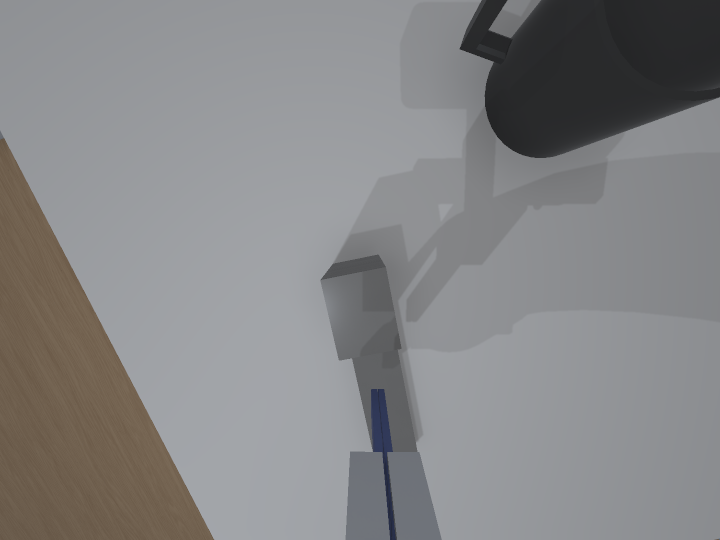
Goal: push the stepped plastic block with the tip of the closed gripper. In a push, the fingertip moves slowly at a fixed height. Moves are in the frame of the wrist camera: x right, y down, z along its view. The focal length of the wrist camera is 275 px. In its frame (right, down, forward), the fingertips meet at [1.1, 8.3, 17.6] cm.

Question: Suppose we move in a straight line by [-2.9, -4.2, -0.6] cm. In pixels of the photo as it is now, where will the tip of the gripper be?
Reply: [330, 337]

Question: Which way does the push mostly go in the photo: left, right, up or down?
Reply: up

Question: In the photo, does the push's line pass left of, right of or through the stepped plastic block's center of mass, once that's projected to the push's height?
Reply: Left of it

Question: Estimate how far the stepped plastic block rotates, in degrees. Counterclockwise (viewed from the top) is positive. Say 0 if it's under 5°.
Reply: -13
